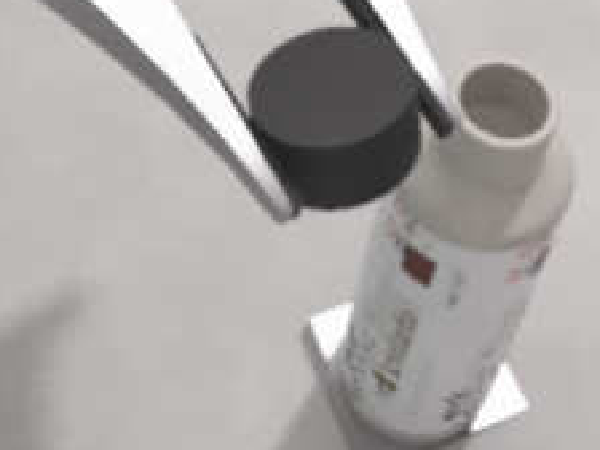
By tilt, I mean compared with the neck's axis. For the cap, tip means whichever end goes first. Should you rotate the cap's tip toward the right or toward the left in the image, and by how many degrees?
Toward the left, 14°

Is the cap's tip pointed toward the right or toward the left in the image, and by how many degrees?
Toward the right, 14°

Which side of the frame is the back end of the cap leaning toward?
Left

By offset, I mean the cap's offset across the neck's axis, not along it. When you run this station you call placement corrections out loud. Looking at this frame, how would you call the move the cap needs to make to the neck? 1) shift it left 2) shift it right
2

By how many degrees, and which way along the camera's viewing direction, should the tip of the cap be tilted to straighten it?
4° away from the camera

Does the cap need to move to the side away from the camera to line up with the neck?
Yes

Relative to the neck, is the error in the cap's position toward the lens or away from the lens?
Toward the lens
